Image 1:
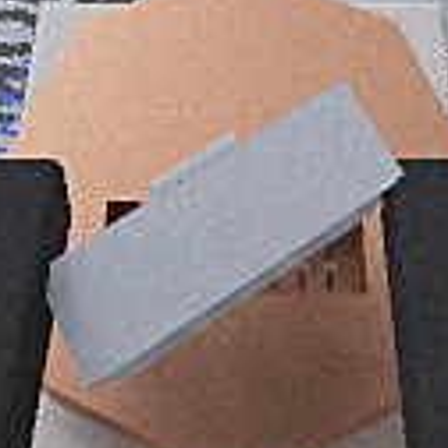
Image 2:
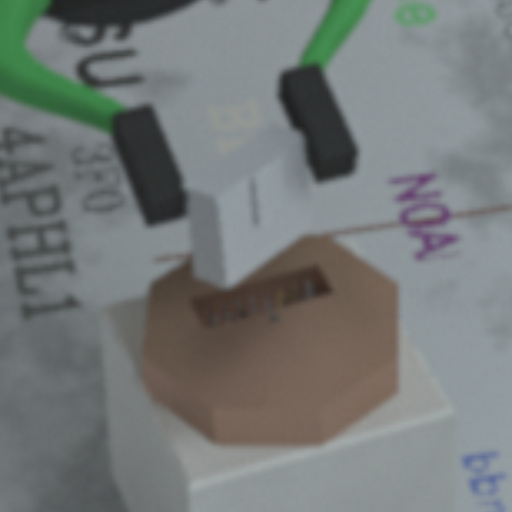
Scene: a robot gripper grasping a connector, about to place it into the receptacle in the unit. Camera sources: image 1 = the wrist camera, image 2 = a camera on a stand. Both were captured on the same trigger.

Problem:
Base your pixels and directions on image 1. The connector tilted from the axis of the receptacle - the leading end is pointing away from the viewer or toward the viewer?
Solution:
Away

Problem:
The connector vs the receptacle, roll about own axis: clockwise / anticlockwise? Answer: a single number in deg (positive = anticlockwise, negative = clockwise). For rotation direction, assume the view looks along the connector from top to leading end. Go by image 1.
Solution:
31

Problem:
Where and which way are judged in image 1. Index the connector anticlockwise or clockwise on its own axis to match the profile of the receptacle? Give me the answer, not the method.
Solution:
Clockwise

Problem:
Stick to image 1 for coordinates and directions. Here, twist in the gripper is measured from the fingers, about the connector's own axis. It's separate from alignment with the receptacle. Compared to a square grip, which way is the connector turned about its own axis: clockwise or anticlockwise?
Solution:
Anticlockwise

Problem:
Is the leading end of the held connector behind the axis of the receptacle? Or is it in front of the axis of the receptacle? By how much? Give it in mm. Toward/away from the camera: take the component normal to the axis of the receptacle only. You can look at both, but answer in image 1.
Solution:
3 mm in front

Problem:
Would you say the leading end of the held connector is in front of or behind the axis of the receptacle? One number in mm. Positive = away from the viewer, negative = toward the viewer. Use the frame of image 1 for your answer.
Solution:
-3

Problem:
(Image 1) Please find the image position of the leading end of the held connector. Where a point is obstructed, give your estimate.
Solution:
(231, 251)

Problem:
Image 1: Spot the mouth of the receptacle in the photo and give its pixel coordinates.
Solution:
(233, 247)

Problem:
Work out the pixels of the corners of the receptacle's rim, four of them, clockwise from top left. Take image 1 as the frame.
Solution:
(106, 201), (361, 202), (367, 295), (97, 295)

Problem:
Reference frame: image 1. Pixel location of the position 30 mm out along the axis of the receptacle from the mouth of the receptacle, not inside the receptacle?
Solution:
(228, 133)

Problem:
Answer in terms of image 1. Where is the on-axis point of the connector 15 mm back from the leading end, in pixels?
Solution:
(227, 232)

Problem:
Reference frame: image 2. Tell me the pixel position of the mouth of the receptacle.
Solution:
(261, 296)

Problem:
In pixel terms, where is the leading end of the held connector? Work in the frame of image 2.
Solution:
(254, 253)

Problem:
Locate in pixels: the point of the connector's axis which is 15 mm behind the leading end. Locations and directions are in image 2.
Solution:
(248, 187)

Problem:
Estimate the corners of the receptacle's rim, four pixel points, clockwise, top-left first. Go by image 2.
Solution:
(188, 299), (317, 264), (334, 292), (203, 328)

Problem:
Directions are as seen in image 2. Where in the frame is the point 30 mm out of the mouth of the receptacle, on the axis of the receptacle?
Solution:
(256, 180)

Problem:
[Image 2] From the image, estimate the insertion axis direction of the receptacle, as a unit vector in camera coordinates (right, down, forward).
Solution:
[0.03, 0.82, 0.58]

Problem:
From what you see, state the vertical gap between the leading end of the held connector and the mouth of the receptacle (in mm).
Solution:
9

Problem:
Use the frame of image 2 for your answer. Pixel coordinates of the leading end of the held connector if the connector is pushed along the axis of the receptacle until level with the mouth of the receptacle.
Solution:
(256, 286)

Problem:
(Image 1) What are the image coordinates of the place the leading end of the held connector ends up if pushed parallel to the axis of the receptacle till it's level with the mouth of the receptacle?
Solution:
(233, 278)

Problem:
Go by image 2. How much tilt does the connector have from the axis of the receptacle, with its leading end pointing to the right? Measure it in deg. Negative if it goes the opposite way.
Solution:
3
